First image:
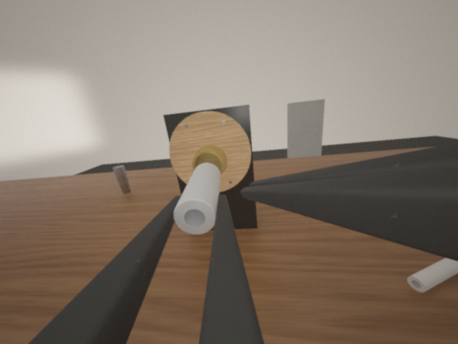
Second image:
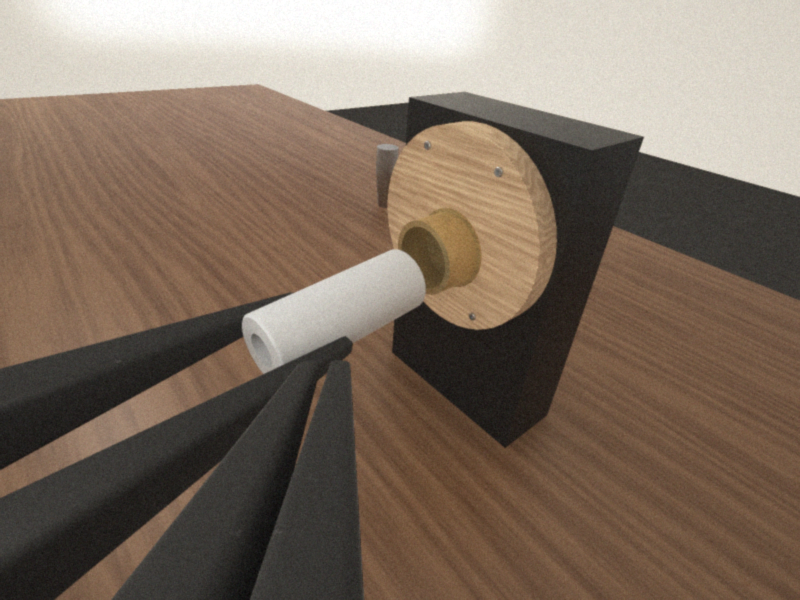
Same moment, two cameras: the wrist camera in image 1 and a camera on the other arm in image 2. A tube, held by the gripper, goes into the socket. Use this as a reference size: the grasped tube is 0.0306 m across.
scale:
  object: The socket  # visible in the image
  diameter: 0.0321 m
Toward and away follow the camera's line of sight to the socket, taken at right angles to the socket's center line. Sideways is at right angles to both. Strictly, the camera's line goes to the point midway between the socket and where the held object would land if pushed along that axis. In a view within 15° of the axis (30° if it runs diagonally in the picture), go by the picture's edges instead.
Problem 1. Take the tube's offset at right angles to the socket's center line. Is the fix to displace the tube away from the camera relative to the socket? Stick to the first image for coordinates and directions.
No

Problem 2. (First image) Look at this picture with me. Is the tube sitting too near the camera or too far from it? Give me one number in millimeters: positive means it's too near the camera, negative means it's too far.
-6 mm

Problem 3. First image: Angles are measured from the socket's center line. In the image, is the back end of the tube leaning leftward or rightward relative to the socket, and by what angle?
Rightward, 4.9°

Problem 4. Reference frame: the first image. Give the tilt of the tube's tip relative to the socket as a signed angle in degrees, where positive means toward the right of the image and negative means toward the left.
-4.9°

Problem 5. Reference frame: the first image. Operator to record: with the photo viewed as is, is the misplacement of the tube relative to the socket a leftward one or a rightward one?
Rightward

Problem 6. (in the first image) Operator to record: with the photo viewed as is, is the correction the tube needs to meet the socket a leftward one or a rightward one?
Leftward
